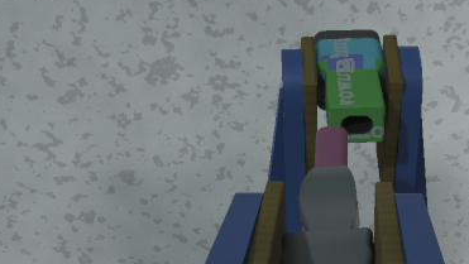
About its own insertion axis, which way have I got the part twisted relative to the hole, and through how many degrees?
Counterclockwise, through 6 degrees.
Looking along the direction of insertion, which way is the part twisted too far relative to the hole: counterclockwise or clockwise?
counterclockwise
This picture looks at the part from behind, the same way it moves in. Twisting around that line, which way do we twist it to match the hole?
Clockwise.
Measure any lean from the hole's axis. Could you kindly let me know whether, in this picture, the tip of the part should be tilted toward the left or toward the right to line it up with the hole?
The tip should be tilted toward the left.
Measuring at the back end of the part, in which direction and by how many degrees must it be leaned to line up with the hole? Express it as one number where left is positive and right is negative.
-4°
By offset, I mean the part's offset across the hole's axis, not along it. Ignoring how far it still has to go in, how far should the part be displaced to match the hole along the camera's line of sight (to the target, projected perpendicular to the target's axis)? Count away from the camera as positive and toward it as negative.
+6.5 mm
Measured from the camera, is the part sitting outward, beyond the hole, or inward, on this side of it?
Inward
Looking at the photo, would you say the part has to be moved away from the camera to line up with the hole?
Yes
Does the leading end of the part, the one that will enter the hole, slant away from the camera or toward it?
toward
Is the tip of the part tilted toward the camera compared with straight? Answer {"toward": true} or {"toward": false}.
{"toward": true}
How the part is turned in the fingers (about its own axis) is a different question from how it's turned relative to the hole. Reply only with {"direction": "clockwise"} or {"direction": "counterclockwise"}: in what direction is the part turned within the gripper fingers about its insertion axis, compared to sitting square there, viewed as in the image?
{"direction": "counterclockwise"}
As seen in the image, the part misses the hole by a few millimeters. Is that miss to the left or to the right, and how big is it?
To the left, 4.1 mm
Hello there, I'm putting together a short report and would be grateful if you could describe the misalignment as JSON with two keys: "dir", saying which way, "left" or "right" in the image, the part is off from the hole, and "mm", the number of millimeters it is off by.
{"dir": "left", "mm": 4.1}
